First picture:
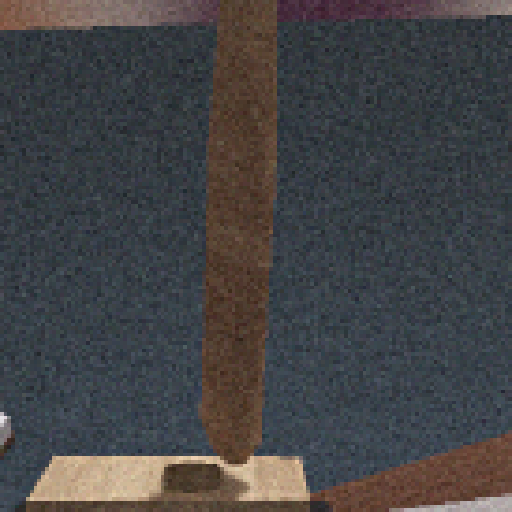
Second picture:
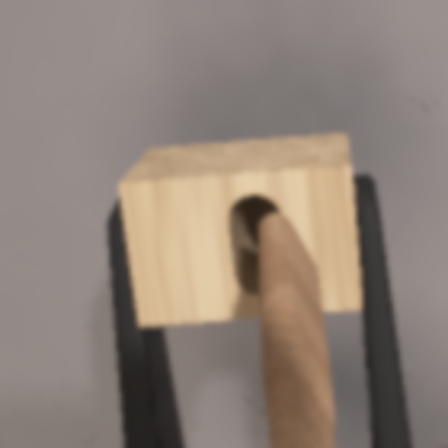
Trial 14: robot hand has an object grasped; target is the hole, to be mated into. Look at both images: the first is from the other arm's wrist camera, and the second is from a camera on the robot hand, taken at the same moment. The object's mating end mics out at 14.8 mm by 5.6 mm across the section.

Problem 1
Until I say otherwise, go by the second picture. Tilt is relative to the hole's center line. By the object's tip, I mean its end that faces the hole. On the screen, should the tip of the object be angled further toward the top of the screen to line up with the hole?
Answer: No

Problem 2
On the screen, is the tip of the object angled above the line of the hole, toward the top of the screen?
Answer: Yes

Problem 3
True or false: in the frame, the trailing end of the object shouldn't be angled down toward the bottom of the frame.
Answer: True

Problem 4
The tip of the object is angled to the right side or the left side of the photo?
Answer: It is angled to the left side.

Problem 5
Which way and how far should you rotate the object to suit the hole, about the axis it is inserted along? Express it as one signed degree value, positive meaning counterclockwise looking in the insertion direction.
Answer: -22°

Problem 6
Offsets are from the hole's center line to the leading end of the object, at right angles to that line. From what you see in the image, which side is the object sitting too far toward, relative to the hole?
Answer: The right

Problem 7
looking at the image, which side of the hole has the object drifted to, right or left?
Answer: right

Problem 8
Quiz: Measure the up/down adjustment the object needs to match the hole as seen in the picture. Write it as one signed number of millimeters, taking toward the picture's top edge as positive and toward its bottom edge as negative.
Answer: -1.7 mm
